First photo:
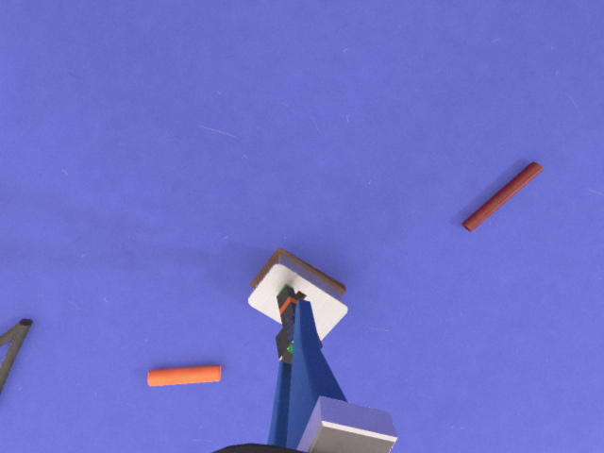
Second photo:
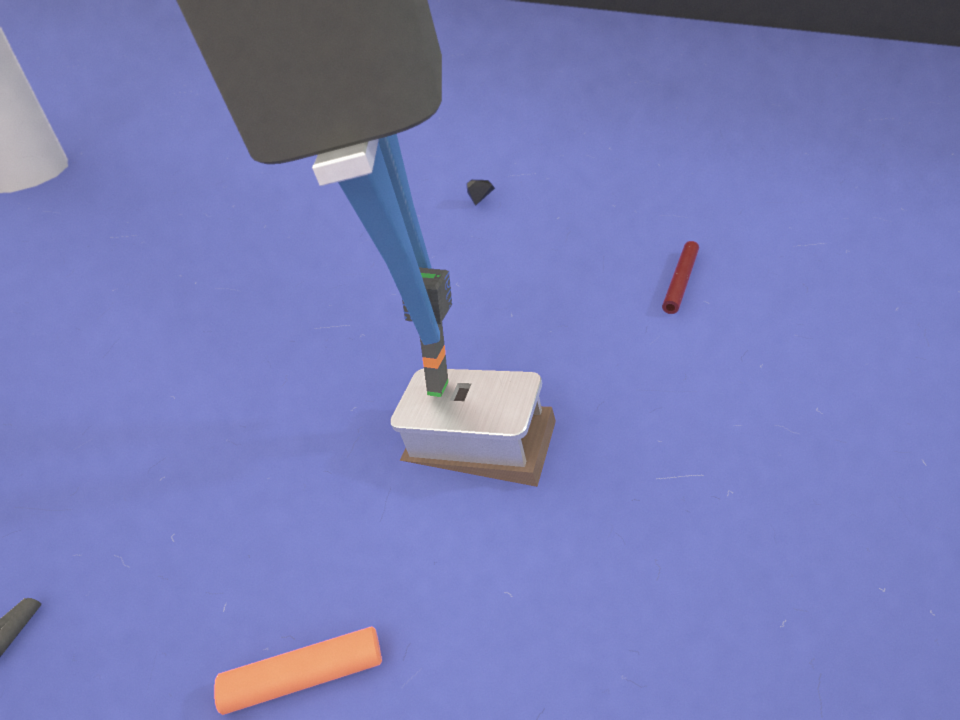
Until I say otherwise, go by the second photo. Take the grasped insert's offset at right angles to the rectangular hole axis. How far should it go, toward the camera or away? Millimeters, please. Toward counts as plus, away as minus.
+5 mm

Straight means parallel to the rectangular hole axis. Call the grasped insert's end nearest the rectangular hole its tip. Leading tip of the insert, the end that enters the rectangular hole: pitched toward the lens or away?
Toward the lens

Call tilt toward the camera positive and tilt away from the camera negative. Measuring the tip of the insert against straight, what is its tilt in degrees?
+2°

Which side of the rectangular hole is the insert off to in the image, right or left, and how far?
Left, 9 mm

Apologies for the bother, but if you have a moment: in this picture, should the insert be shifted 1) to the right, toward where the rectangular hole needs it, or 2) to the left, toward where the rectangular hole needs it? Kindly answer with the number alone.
1

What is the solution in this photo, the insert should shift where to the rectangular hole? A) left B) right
B

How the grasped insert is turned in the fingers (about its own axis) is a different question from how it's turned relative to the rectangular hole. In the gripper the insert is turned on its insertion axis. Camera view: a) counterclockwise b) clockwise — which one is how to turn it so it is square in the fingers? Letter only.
a

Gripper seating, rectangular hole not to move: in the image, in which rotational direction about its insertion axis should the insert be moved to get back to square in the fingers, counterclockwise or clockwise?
Counterclockwise

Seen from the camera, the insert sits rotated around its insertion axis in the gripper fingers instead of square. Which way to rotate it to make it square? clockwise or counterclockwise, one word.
counterclockwise

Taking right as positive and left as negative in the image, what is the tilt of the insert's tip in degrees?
-10°
